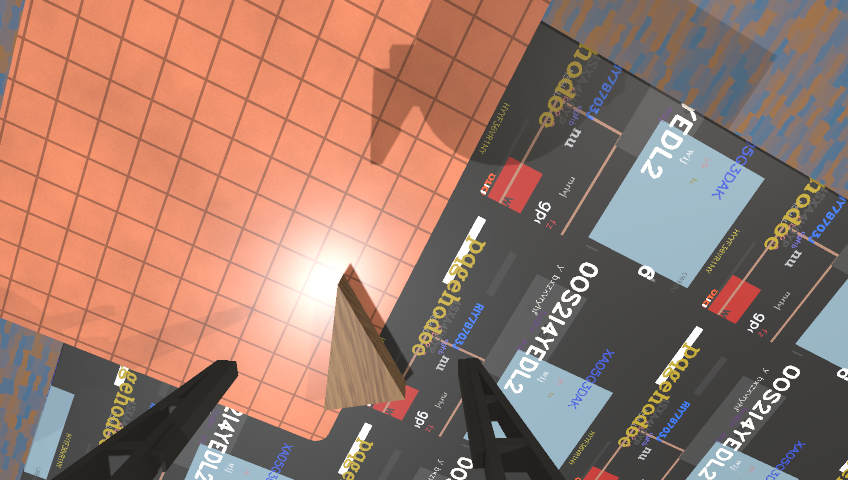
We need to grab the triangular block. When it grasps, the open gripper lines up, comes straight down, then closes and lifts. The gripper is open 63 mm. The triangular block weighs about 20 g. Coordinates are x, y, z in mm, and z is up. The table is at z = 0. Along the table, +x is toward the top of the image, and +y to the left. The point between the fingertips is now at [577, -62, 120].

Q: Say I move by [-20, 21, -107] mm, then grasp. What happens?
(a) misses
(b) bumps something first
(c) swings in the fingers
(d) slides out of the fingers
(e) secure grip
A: e

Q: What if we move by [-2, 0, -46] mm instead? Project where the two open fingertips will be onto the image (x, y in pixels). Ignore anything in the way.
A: [288, 307] and [447, 306]

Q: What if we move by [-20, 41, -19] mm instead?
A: [148, 390] and [332, 388]

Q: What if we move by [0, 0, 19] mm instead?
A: [203, 412] and [464, 409]

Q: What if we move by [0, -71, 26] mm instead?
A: [503, 428] and [778, 426]
